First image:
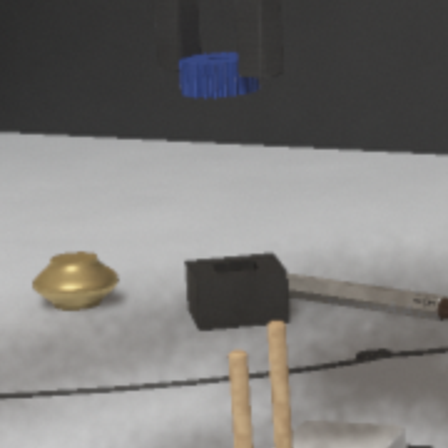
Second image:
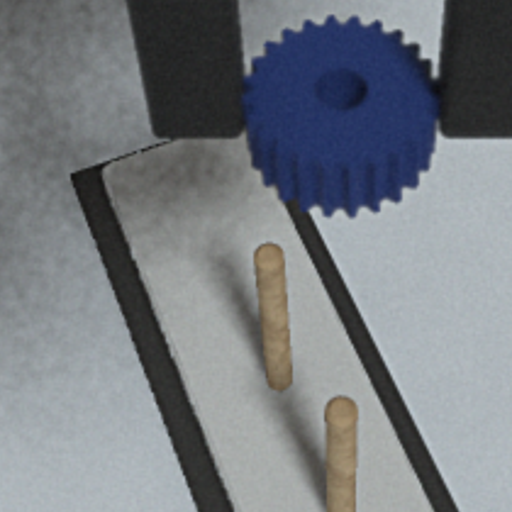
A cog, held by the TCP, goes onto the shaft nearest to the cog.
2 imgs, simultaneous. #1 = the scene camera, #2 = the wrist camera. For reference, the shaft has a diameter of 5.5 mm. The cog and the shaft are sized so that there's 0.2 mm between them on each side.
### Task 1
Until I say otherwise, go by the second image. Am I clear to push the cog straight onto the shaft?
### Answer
Yes. It's lined up and straight, so guide it straight on.
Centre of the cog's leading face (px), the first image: [220, 91]
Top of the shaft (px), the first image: [237, 351]
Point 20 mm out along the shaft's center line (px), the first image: [233, 282]
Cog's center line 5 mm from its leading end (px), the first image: [219, 73]
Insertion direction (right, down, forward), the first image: [0.07, 0.98, 0.20]
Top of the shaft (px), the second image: [341, 408]
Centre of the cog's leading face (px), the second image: [341, 139]
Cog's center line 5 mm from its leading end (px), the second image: [341, 112]
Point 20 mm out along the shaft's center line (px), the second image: [341, 352]
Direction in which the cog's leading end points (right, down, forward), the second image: [0.00, 0.57, 0.82]
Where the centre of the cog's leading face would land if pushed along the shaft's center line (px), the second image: [341, 408]
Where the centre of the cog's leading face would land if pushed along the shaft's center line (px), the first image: [237, 351]
